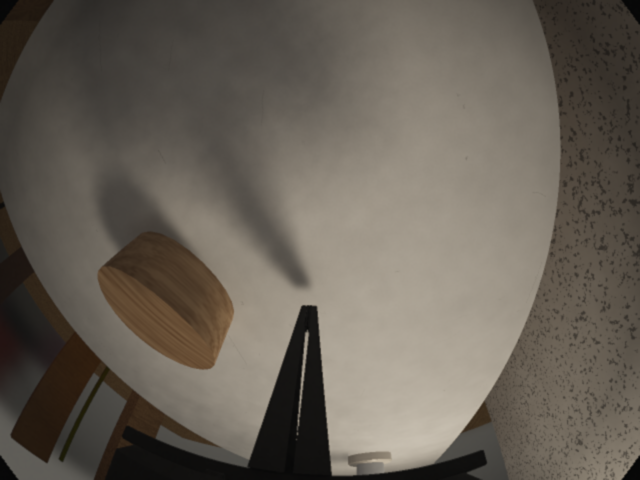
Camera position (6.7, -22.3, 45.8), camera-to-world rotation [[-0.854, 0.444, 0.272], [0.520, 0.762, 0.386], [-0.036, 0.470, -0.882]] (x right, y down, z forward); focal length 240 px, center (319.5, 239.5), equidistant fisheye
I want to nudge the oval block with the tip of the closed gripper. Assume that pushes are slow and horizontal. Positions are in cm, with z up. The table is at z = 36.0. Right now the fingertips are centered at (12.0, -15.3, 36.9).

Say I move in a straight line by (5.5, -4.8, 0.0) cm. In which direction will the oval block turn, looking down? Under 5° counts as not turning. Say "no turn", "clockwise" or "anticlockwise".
anticlockwise

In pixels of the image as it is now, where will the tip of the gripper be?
(181, 281)

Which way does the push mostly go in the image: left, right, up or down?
left
